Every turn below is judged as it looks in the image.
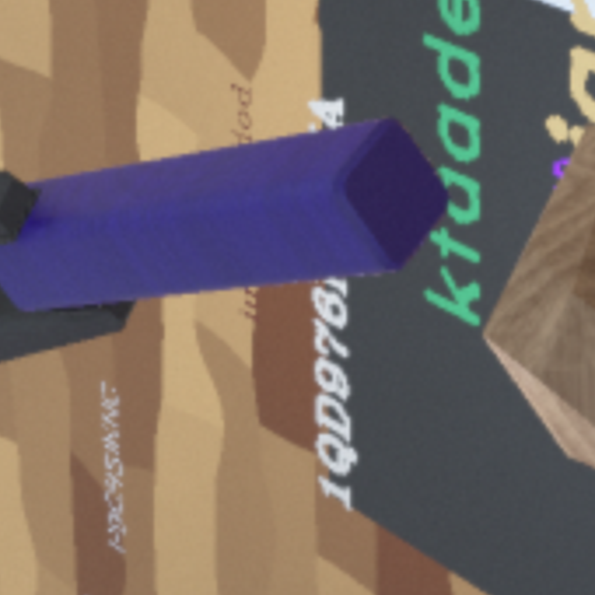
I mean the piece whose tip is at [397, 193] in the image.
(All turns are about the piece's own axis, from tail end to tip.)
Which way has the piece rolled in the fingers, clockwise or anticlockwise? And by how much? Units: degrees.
15 degrees clockwise
